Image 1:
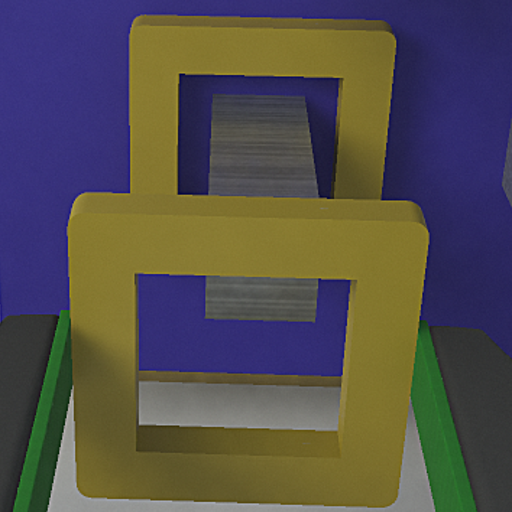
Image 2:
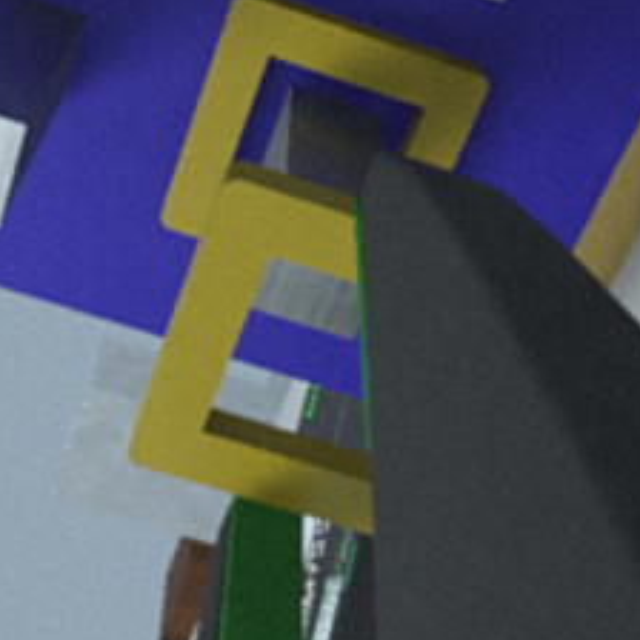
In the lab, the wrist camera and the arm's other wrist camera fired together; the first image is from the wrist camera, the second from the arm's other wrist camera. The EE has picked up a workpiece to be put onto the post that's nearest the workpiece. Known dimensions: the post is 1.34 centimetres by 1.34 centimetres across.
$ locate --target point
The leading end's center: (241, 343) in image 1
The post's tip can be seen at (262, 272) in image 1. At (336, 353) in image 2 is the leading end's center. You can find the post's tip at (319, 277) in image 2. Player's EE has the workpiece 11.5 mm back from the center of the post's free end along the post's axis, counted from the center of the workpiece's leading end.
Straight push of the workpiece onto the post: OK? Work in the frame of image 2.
Yes. It's lined up and straight, so guide it straight on.
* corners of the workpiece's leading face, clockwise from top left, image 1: (72, 190), (424, 200), (391, 479), (81, 469)
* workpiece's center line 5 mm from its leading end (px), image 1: (241, 368)
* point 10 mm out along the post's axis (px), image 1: (264, 315)
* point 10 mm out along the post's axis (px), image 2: (319, 320)
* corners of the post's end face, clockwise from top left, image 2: (284, 210), (394, 246), (353, 340), (246, 306)
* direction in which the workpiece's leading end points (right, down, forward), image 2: [0.04, -0.48, 0.88]
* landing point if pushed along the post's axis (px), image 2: (335, 301)
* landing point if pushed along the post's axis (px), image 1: (240, 292)
